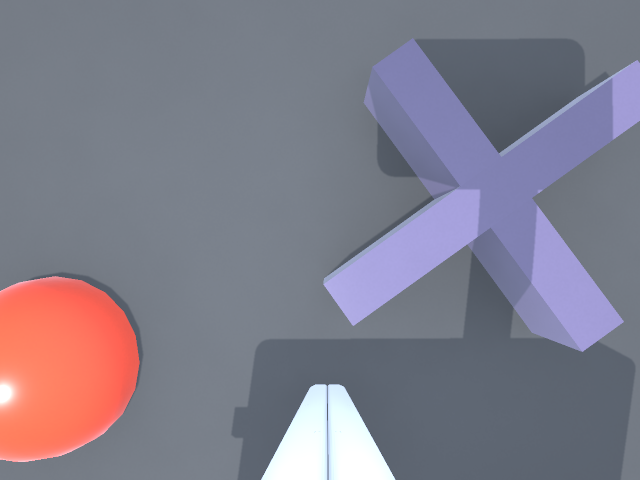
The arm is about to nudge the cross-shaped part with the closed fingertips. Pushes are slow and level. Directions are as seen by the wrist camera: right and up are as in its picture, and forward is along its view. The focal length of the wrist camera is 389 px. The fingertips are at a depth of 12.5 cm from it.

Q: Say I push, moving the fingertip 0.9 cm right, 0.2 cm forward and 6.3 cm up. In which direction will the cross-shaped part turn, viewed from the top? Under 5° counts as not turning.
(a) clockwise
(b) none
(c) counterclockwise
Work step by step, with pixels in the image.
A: The push goes from (327, 388) to (353, 194).
In the image, it goes mostly up.
The center of mass is at (477, 198). Projected to the push's height, it's at (472, 200).
The push's line passes left of the center of mass.
Pushing up, left of the center of mass, turns it clockwise.
Answer: a

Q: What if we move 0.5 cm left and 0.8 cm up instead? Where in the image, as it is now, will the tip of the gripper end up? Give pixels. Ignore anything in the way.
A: (312, 364)
